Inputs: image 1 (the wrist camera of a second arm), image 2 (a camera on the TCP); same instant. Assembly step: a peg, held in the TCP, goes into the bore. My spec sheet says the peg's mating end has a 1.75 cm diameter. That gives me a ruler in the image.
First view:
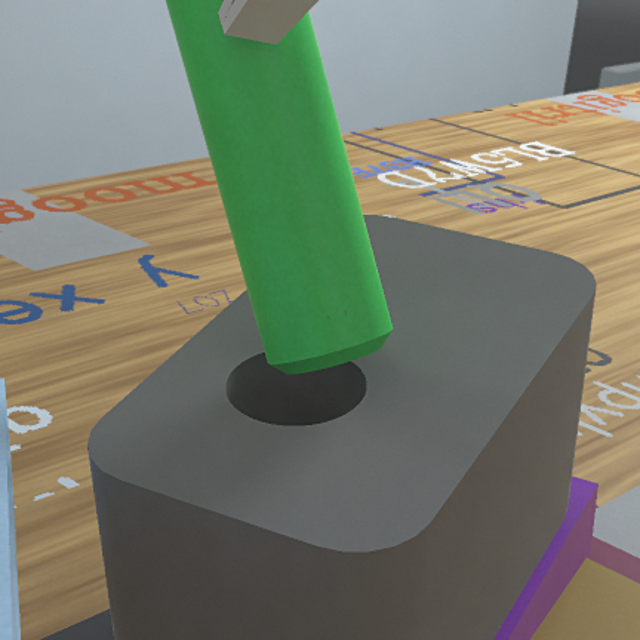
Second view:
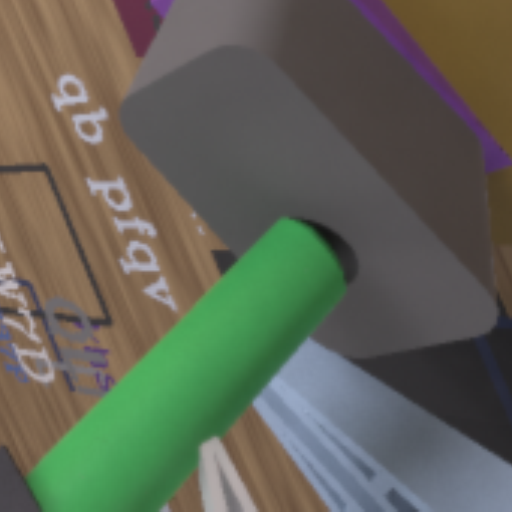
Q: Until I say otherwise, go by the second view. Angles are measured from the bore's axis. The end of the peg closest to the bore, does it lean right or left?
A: It leans right.
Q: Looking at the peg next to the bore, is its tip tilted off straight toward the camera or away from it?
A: Its tip is tilted off toward the camera.
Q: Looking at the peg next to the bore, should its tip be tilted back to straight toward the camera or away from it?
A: Its tip should be tilted back away from the camera.
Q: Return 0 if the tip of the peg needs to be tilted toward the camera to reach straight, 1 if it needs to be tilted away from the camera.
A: 1
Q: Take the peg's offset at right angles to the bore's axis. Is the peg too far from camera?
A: No
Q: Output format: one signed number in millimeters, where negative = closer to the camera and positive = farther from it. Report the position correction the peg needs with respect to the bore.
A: 5.2
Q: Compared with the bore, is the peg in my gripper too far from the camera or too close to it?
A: It's too close to the camera.
